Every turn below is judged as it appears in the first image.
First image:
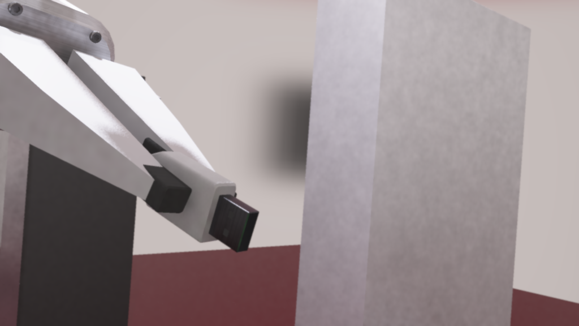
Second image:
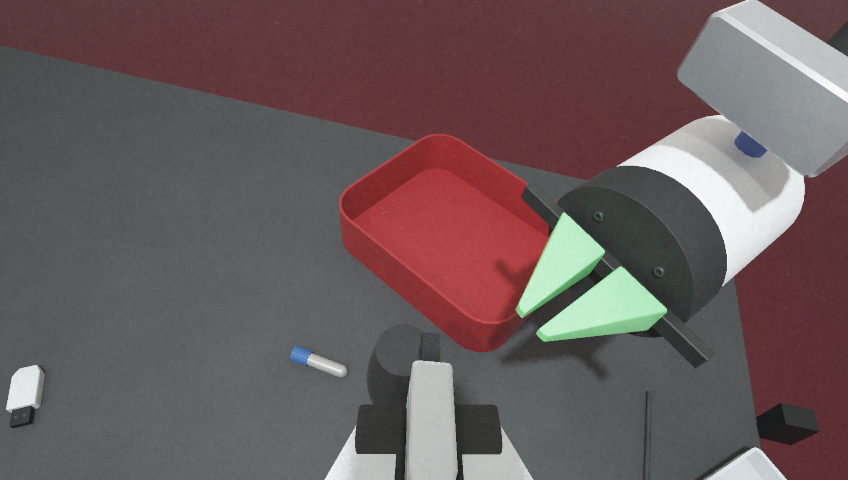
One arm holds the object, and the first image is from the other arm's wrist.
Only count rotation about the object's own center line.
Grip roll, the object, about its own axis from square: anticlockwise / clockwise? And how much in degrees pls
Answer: 7° anticlockwise
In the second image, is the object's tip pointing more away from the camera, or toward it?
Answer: away
